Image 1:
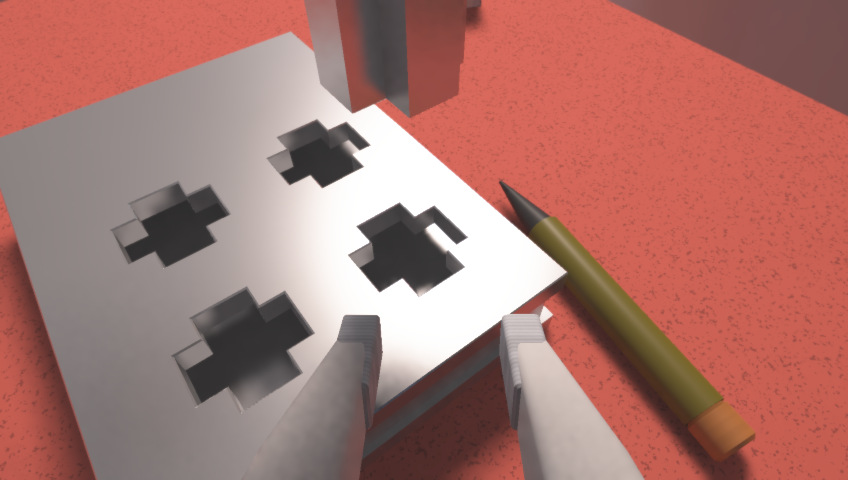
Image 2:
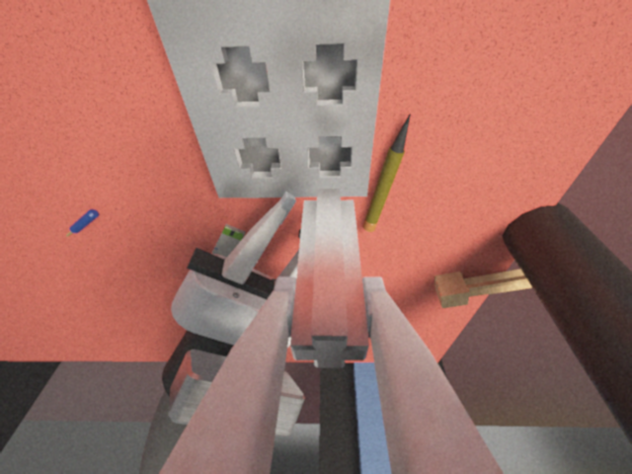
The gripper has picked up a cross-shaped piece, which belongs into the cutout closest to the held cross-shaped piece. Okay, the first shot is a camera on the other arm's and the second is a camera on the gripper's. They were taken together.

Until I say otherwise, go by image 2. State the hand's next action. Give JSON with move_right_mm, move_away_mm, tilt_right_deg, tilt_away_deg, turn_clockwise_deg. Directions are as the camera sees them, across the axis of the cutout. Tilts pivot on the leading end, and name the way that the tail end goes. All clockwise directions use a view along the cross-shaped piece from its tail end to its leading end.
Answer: {"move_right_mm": 1.2, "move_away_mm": 0.4, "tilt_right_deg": 0, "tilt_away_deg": 0, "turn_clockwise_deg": 0}
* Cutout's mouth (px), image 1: [408, 246]
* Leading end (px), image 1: [393, 78]
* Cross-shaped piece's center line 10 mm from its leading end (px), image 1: [390, 31]
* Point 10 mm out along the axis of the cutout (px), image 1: [407, 223]
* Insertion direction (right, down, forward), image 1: [0.01, 0.62, 0.78]
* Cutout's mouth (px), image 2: [330, 158]
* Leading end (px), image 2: [328, 207]
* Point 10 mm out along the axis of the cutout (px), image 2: [330, 165]
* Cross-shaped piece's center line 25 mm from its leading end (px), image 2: [328, 240]
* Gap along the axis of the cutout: 54.5 mm
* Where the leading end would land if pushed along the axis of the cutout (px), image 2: [328, 157]
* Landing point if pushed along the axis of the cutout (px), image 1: [404, 247]
